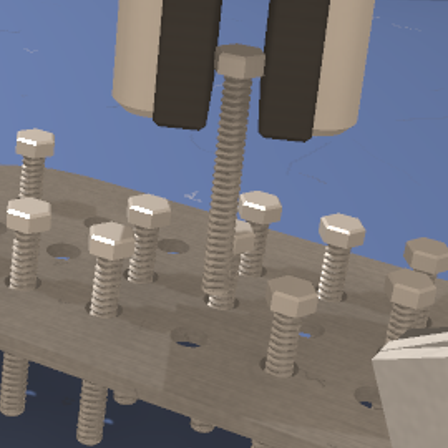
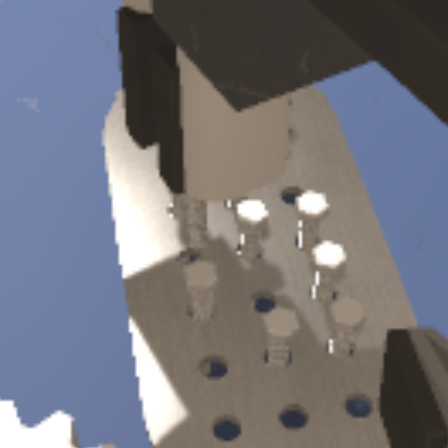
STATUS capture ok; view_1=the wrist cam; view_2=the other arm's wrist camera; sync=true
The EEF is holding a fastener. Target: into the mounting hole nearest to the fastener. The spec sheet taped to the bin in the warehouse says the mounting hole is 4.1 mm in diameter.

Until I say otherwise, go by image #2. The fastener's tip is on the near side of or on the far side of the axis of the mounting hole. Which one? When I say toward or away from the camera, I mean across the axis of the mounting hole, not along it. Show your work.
Image #2: tip at [197, 242], mounting hole at [190, 258]
Image #1: tip at [214, 289], mounting hole at [189, 336]
Let g be the gap along the axis, d the offset away from image #2's camera, and s the offset to the right in image #2
s ≈ 1.1 mm
In image #2 it looks 2.4 mm out along the axis: 0.62 g + 0.78 d = 2.4
In image #1 it looks 1.9 mm across the axis (right is positive): -0.89 d + 0.46 s = 1.9
Solving: g = 5.8 mm, d = -1.6 mm
=> Near side
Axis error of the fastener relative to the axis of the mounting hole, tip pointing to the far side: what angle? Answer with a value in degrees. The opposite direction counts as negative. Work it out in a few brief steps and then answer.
If it were straight, the fastener would be seen about 39° from end-on
It's seen about 41° from end-on
Its rear end leans 41 - 39 = 2° to the far side, so its tip points to the near side
=> -2
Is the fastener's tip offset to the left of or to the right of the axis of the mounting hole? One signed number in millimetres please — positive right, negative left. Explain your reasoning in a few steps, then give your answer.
Tip at [197, 242], mounting hole at [190, 258]
Gap along the axis ≈ 5.8 mm
Pushed straight in, it lands at [197, 266]
Its miss has a component of 7.0 px right
Scale that way ≈ 6.47 px/mm
Offset = 7.0 / 6.47 = 1.1 mm
=> 1.1
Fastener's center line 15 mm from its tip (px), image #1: [229, 155]
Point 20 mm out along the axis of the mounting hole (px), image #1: [214, 161]
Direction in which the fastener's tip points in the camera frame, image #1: [-0.09, 0.94, 0.32]
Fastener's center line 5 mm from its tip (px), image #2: [196, 219]
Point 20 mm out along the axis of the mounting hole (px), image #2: [188, 169]
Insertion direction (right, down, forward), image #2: [0.00, 0.73, 0.68]
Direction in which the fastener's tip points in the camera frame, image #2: [0.01, 0.75, 0.66]
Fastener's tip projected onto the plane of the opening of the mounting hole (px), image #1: [207, 338]
